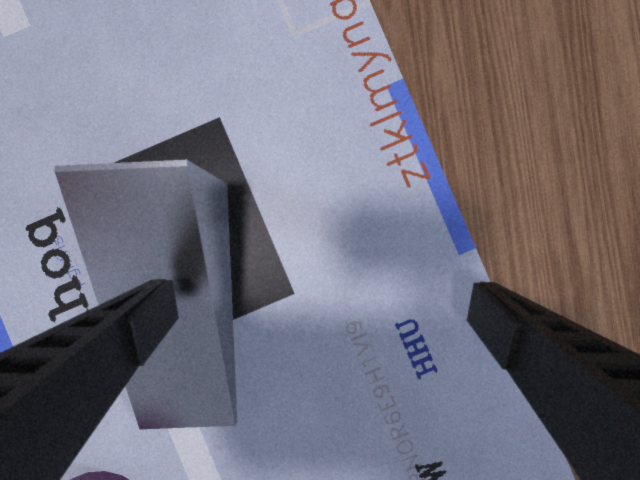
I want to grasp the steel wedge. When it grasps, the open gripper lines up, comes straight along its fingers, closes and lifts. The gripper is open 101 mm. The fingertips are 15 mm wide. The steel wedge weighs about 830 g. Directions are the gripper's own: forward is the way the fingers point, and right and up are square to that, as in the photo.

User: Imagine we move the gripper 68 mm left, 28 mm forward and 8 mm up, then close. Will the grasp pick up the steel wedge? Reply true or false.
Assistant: true

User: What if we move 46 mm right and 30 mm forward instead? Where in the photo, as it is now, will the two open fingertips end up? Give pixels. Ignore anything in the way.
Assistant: (312, 264) and (545, 265)

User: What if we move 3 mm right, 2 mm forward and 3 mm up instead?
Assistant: (185, 288) and (477, 290)

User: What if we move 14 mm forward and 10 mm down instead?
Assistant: (195, 302) and (450, 304)
